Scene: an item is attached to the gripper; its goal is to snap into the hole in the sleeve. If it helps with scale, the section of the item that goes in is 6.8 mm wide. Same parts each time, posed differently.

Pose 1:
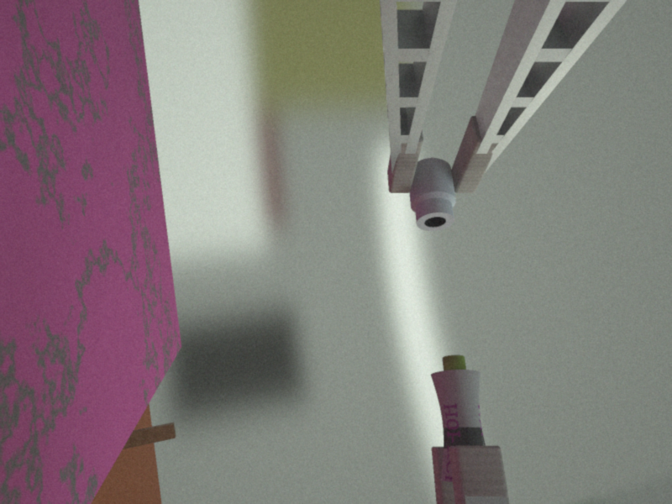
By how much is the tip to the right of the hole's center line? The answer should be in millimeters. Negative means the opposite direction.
0
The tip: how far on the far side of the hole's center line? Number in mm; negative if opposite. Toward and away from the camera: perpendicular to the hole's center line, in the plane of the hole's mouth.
0
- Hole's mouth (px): (435, 222)
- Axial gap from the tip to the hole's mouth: 48 mm

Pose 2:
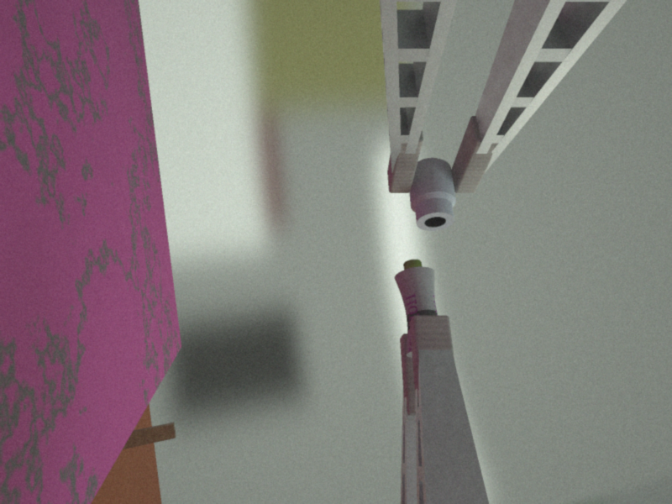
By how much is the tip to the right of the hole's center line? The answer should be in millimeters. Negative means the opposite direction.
-10
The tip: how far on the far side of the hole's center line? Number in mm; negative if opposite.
8
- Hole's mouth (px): (435, 222)
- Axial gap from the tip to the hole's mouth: 11 mm

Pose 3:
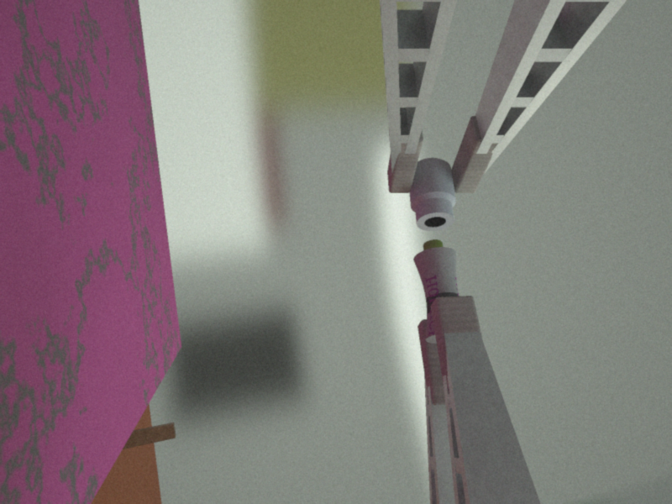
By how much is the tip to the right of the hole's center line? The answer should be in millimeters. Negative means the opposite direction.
-2
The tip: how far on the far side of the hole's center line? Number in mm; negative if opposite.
-1
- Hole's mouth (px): (435, 222)
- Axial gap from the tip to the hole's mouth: 9 mm

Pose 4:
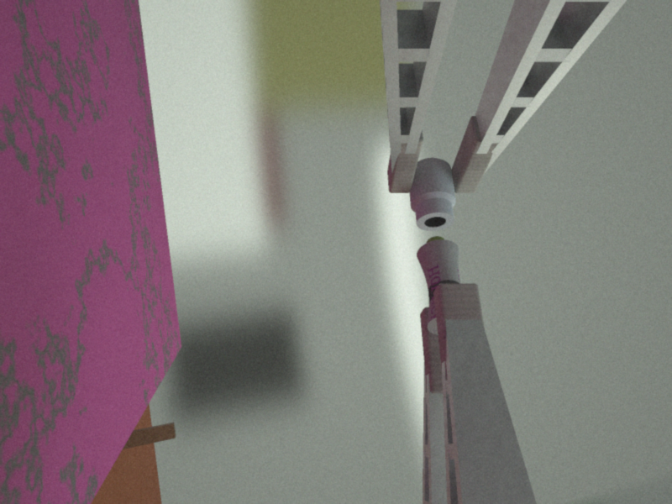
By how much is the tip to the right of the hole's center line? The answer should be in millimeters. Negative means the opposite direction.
-1
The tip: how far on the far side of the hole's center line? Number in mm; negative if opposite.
3
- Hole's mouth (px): (435, 222)
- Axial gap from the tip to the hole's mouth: 7 mm

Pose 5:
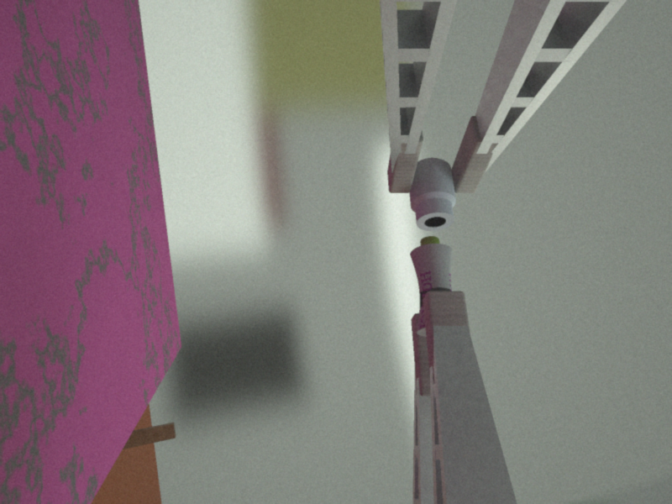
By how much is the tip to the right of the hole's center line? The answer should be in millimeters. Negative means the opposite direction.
-3
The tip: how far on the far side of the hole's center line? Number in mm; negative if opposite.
2
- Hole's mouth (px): (435, 222)
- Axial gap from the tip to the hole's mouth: 6 mm

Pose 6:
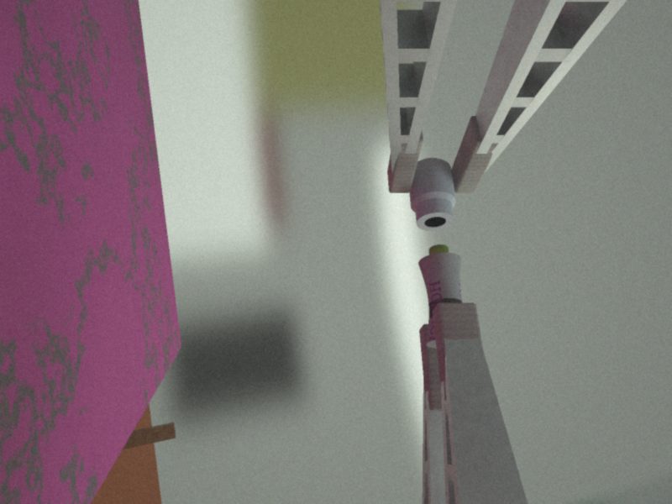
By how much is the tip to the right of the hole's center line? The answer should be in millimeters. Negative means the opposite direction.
0
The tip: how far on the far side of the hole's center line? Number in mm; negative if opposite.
0
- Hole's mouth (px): (435, 222)
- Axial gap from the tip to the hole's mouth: 11 mm

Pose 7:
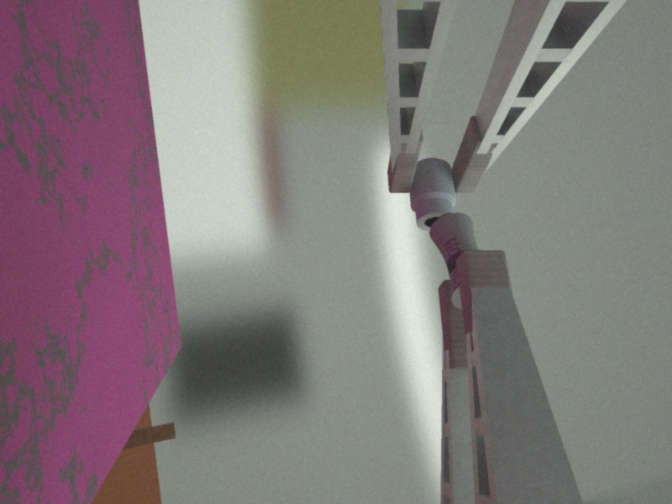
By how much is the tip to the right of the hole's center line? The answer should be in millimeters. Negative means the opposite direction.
4
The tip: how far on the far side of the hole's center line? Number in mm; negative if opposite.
-4
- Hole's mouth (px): (435, 222)
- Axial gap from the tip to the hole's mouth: 2 mm

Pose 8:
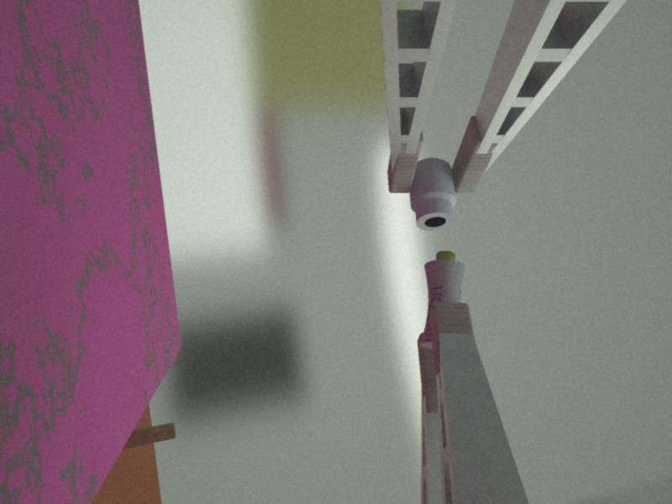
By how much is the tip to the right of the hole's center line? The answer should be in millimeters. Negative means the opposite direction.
2
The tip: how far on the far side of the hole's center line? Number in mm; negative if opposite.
6
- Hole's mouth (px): (435, 222)
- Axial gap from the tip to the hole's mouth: 10 mm
